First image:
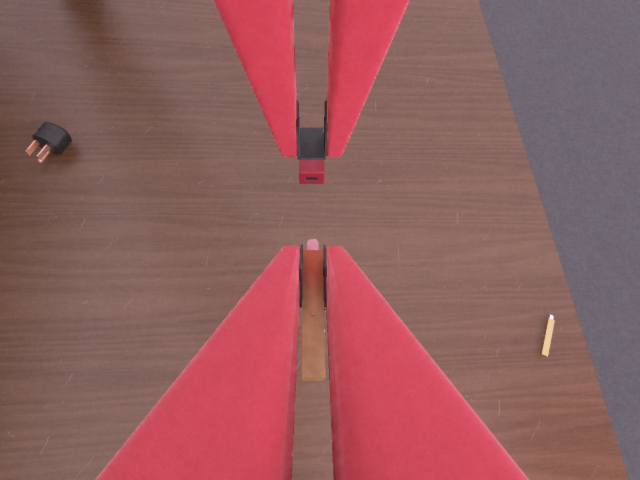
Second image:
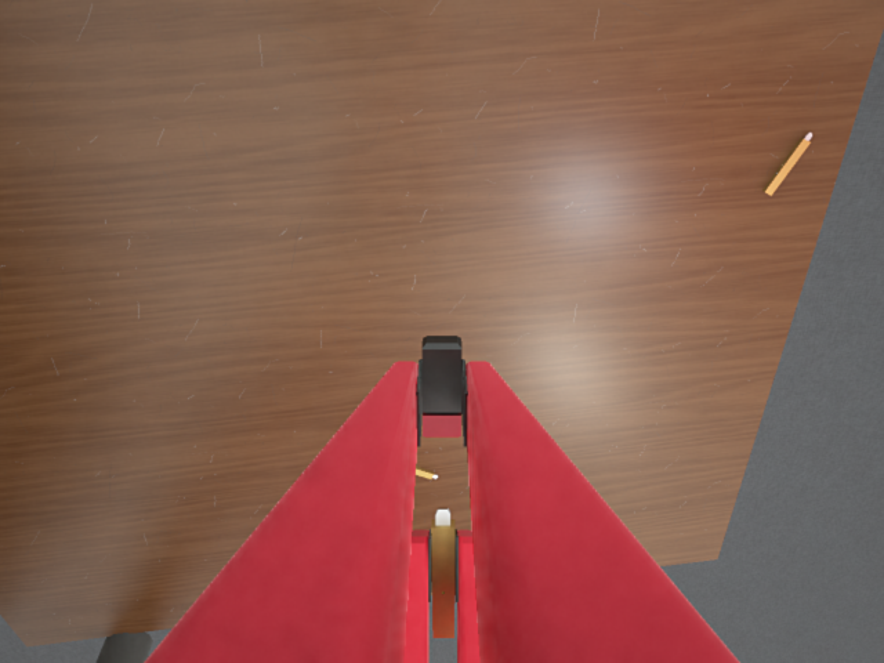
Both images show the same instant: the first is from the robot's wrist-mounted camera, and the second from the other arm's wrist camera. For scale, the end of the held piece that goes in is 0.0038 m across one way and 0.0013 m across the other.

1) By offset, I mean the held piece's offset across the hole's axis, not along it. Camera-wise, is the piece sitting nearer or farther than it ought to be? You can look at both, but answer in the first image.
farther
